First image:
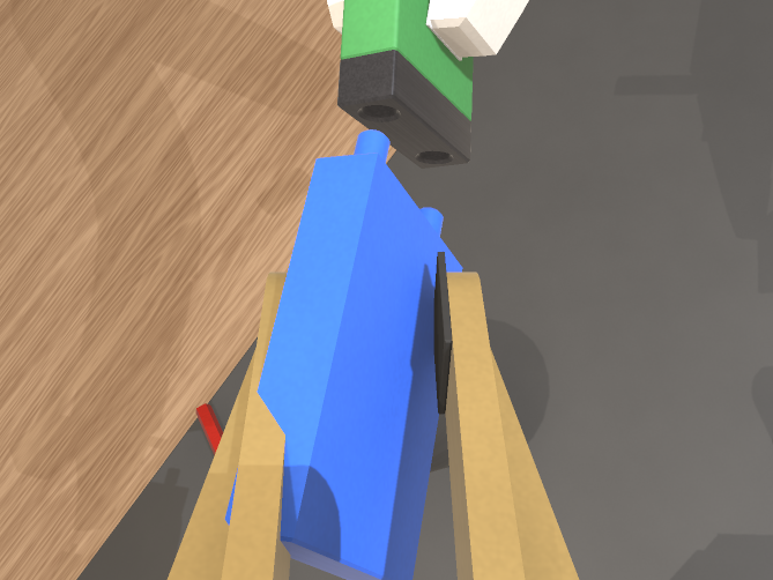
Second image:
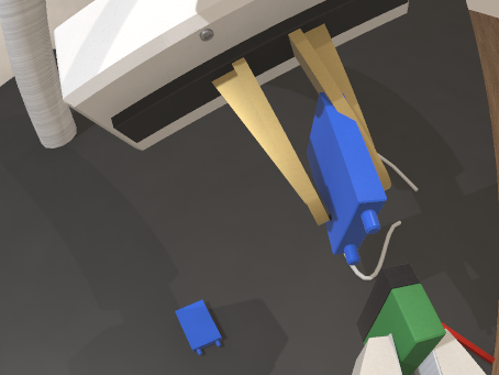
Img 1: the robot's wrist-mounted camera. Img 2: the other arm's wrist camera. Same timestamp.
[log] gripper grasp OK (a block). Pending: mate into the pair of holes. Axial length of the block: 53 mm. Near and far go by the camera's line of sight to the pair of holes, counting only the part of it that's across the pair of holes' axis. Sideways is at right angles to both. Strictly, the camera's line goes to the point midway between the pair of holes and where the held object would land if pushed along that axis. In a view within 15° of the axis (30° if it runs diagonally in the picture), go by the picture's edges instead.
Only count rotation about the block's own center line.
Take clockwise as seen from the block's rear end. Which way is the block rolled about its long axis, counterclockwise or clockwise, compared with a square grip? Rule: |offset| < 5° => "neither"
Counterclockwise

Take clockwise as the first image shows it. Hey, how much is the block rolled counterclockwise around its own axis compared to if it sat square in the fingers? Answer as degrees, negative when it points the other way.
+25
